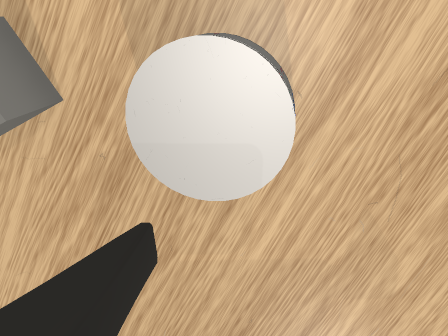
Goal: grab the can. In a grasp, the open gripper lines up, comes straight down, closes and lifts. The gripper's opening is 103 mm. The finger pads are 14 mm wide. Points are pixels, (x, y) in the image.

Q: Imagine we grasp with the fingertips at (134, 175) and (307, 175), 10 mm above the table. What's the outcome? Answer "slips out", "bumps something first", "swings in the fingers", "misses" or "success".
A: slips out
